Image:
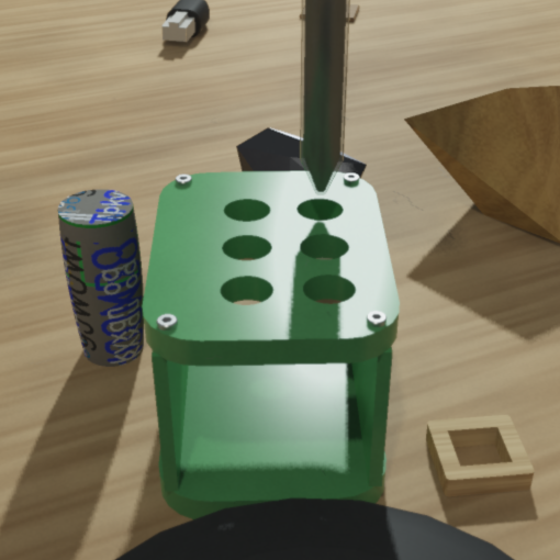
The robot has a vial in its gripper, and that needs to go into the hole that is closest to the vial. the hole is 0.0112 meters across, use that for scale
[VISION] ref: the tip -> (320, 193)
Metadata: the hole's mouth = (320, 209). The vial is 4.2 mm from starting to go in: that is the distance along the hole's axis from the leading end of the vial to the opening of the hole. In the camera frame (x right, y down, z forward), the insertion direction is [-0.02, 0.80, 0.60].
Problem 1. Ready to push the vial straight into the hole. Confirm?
Yes. It's lined up and straight, so guide it straight in.
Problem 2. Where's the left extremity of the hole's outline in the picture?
(296, 208)
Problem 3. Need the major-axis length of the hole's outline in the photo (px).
47 px
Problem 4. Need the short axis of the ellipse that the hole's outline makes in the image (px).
23 px
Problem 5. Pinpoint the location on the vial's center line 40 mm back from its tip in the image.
(325, 23)
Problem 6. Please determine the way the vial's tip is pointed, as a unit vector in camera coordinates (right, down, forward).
[-0.02, 0.80, 0.61]
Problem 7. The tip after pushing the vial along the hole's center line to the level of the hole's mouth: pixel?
(320, 209)
